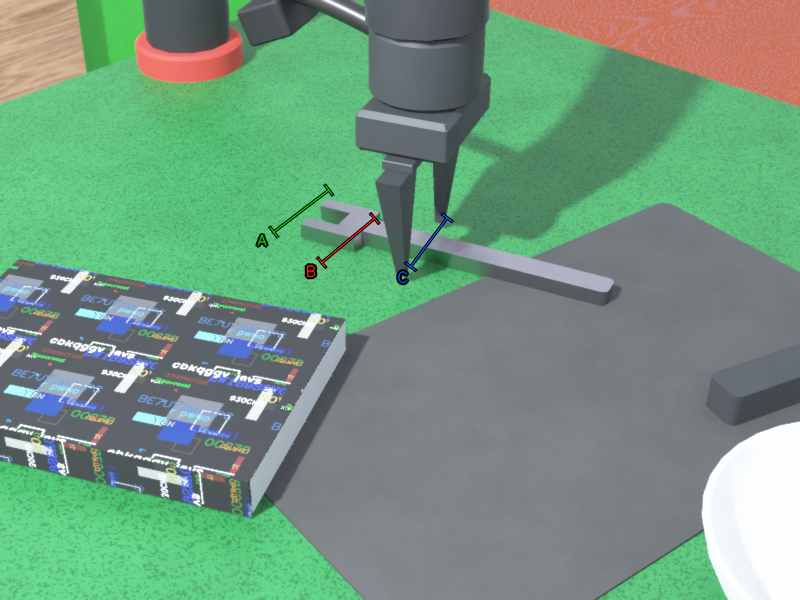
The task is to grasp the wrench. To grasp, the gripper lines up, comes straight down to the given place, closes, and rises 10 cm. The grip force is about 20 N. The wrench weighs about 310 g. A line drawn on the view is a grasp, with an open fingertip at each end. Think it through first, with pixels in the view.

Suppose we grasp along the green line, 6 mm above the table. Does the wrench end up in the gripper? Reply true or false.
Open fingertips: (273, 231) and (328, 190)
Way in: clear.
Between the pads: nothing. They close 7 mm to the side of it.
Answer: false
